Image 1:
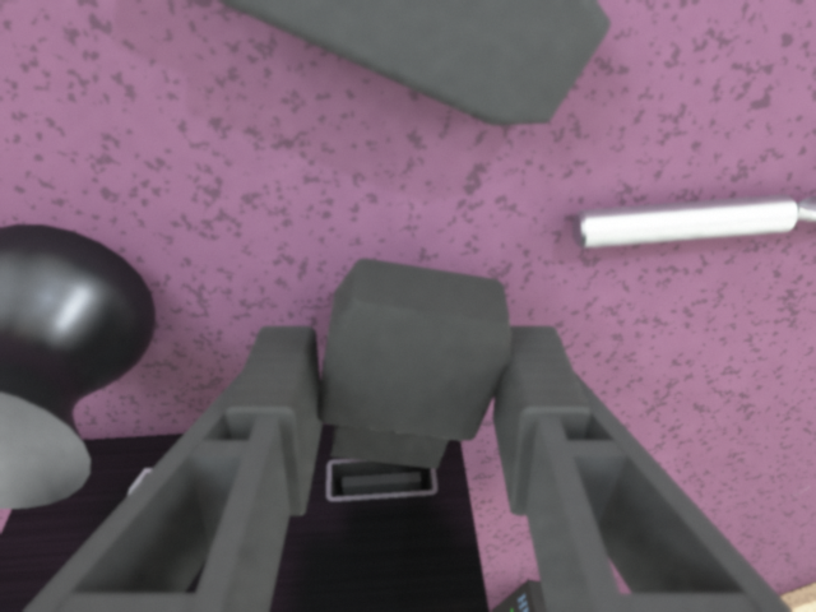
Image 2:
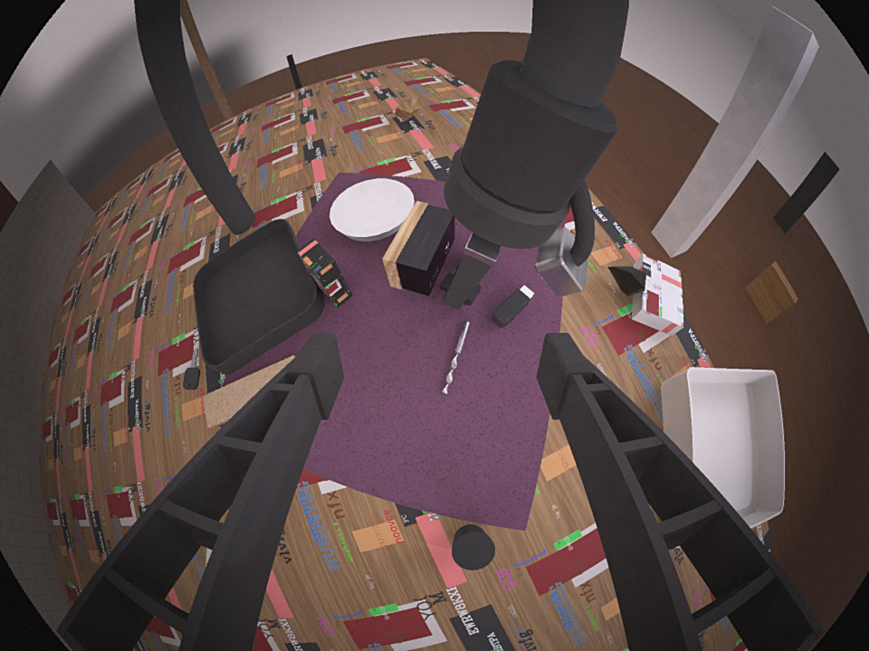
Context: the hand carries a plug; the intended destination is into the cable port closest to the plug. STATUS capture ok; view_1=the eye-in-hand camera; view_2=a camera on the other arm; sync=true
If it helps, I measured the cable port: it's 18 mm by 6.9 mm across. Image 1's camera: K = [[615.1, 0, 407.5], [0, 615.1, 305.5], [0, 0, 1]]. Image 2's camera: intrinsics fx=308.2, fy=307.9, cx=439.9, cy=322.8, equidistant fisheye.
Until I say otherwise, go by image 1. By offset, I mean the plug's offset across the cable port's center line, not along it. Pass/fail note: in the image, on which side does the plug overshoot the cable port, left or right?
Right
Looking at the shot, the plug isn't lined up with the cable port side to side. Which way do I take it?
Left
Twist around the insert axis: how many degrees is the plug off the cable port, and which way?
4°, clockwise
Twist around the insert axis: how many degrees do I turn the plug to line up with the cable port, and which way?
4°, counterclockwise
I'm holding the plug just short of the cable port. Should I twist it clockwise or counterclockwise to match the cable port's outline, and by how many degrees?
Counterclockwise, 4 degrees.
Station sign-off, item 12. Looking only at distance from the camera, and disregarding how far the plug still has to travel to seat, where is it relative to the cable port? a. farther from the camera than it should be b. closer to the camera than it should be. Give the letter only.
b
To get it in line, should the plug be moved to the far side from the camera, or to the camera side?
To the far side from the camera, 1.5 mm.
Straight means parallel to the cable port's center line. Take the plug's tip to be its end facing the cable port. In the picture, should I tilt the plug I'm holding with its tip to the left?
No
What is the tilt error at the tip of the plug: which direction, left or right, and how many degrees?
Left, 12°
